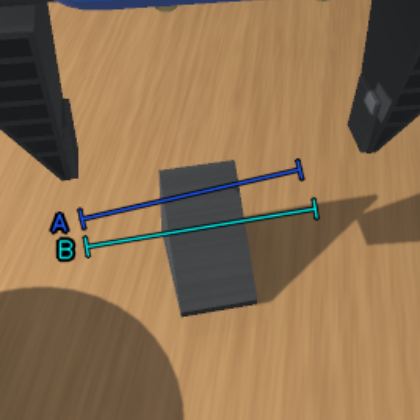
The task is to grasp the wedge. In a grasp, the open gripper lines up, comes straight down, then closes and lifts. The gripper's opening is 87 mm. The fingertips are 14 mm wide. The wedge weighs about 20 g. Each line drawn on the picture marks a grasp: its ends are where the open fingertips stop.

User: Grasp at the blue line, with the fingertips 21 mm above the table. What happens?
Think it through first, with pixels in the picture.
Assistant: Open fingertips: [82, 219] and [299, 169]
Way in: clear.
The fingers overlap it by 14 mm from their tips.
Width at the pads: 28 mm
Once gripped, the pads press on it head-on.
Weight: about 20 g
Center of mass: [204, 235], 13 mm horizontally from the middle of where it's gripped
The pads can hold that.
Answer: It's held firmly, and lifts cleanly.
